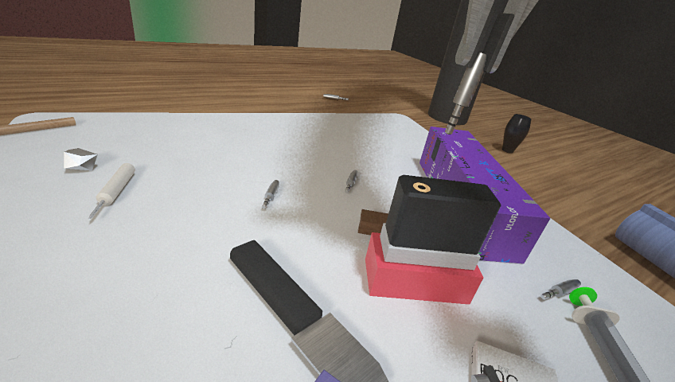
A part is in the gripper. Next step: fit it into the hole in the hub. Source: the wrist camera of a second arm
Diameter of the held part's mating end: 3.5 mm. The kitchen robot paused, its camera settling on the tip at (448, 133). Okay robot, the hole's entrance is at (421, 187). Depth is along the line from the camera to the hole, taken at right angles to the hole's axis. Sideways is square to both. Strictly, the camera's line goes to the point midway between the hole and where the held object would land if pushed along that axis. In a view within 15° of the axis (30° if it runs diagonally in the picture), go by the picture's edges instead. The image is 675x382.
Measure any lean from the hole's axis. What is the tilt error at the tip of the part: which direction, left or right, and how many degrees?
Left, 4°
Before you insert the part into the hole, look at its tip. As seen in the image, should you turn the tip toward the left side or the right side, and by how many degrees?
The right side, 4 degrees
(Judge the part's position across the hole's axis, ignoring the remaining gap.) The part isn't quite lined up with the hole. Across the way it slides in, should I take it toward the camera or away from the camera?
toward
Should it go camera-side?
Yes.
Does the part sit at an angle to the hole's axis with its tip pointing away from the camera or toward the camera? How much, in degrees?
toward, 6°
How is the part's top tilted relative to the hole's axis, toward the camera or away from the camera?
away
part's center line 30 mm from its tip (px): (476, 66)
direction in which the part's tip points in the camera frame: [-0.25, 0.86, 0.45]
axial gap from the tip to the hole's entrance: 28.0 mm
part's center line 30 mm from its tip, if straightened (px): (470, 66)
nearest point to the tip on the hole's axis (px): (438, 134)
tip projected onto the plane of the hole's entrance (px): (430, 185)
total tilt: 8°
